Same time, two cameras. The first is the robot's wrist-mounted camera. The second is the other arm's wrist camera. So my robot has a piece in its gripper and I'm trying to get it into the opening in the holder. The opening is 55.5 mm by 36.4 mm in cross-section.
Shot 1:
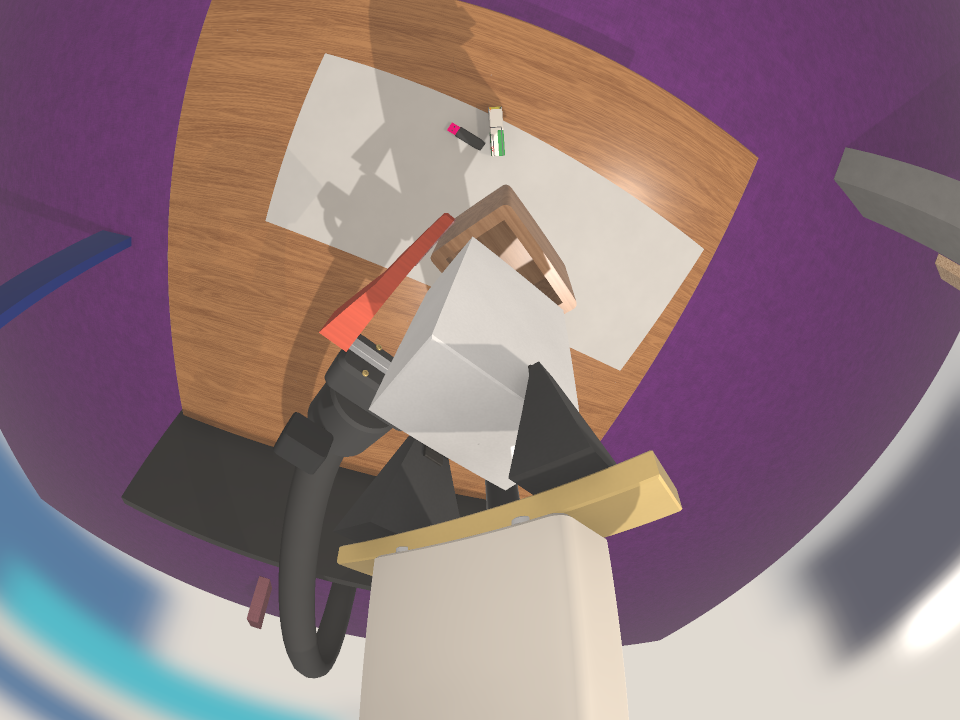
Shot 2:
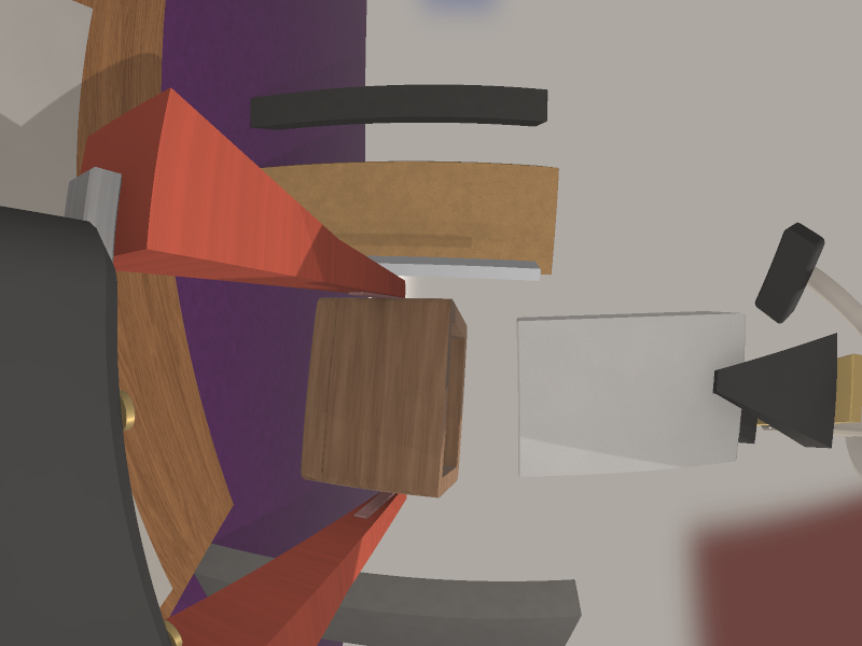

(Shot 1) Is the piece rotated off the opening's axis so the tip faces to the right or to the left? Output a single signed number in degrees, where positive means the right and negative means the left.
2
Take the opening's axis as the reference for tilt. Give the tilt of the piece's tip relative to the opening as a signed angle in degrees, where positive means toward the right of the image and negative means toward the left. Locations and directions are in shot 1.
+2°
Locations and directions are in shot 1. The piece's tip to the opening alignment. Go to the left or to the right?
Right
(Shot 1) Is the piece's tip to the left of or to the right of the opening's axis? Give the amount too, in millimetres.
5 mm left
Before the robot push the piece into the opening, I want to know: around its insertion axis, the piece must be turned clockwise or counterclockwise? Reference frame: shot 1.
Clockwise
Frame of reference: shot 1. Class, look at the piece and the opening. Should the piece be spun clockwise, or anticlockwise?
clockwise
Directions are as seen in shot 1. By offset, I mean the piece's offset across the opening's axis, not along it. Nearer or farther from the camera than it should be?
nearer
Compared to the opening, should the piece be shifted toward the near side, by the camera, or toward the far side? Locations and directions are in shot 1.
Toward the far side, 2 mm.
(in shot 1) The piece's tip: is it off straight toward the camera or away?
Away, by 2°.
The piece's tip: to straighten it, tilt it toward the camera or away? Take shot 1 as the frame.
Toward, by 2°.
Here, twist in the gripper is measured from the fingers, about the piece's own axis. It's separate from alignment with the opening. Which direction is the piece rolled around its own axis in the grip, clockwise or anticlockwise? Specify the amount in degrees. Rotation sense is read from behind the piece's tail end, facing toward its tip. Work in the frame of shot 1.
15° anticlockwise
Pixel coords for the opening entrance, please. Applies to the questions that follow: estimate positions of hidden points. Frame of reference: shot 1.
[505, 280]
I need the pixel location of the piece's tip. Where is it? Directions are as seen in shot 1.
[495, 299]
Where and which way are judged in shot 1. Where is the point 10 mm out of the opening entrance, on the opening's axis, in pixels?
[505, 289]
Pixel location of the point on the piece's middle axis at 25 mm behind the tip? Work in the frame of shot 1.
[491, 326]
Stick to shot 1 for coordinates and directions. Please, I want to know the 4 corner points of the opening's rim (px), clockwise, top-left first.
[445, 259], [504, 219], [562, 302], [507, 333]
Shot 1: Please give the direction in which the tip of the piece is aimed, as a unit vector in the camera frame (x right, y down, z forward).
[0.10, -0.57, 0.81]
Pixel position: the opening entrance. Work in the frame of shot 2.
[455, 400]
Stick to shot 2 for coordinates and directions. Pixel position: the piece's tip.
[518, 391]
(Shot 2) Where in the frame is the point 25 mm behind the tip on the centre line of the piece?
[584, 389]
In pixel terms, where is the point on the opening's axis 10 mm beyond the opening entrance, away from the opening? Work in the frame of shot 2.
[481, 401]
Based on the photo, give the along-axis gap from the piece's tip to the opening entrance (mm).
24
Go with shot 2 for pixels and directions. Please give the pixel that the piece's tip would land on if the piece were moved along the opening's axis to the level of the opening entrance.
[454, 388]
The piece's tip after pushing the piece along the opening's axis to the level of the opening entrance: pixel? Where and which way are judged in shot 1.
[496, 277]
